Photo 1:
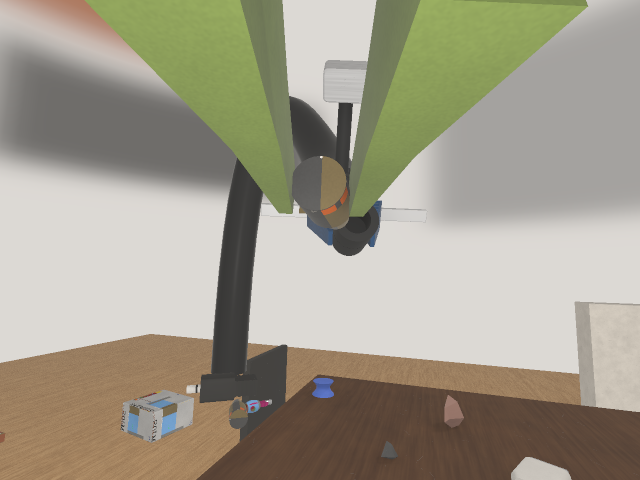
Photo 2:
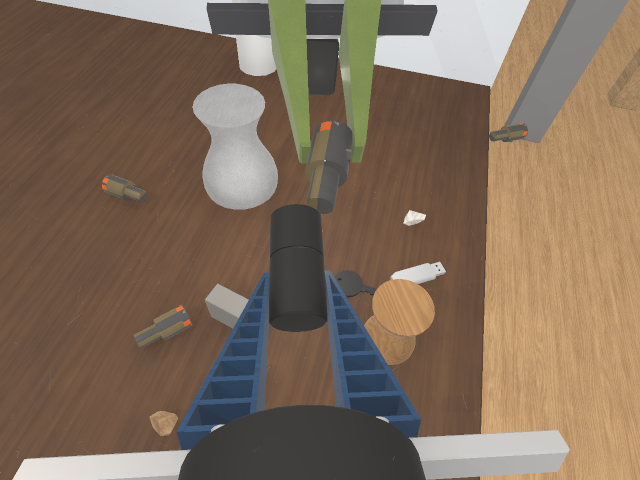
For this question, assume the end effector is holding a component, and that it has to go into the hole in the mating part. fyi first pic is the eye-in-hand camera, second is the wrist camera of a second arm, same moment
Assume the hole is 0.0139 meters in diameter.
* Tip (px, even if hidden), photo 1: [336, 216]
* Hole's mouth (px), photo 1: [357, 219]
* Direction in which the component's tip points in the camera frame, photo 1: [0.18, 0.21, 0.96]
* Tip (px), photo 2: [320, 206]
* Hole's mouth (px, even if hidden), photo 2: [295, 219]
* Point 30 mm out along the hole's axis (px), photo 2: [294, 165]
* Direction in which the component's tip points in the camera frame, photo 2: [-0.15, 0.84, -0.51]
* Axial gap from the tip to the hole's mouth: 7.1 mm
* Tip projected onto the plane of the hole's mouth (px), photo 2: [320, 219]
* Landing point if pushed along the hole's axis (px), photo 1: [335, 220]
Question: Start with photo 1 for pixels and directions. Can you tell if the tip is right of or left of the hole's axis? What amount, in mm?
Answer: Left, 10.2 mm
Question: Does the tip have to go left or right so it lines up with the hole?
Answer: Right
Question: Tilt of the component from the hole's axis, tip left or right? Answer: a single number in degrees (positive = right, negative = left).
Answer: 11.0
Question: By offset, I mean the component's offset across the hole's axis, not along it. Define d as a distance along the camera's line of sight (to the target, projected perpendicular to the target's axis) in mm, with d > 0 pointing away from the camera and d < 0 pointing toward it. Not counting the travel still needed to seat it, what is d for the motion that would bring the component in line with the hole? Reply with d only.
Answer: 3.9
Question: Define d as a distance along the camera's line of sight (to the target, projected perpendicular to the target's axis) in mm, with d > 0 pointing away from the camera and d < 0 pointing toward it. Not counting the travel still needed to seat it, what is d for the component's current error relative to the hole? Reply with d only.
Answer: -3.9
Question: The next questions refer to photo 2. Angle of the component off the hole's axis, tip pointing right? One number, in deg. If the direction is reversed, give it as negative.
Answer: -11.6
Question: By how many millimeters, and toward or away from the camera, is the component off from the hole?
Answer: 1.3 mm away from the camera.
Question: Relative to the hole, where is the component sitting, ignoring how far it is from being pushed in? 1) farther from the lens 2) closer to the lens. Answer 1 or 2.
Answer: 1
